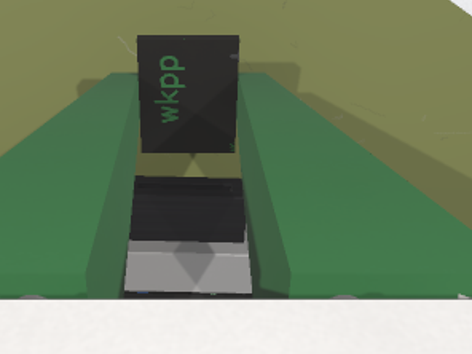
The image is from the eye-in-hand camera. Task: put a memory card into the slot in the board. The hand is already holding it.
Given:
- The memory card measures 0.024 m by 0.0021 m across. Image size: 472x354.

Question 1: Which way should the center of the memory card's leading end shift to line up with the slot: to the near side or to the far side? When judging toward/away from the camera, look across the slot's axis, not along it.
near side
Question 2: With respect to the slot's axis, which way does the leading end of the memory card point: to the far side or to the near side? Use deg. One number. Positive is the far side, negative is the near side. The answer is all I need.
5
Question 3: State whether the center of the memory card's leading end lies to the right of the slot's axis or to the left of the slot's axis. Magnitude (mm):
right, 0.6 mm
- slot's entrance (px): (184, 185)
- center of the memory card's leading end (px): (188, 151)
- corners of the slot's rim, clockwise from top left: (138, 182), (231, 184), (231, 189), (137, 187)
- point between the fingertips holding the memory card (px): (188, 90)
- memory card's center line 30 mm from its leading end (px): (188, 44)
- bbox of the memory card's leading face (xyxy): [141, 149, 234, 153]
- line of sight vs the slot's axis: 59°
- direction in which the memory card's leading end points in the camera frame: [0.00, 0.88, 0.47]
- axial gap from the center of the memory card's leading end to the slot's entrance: 9.1 mm
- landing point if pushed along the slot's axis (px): (187, 181)
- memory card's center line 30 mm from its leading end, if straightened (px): (192, 40)
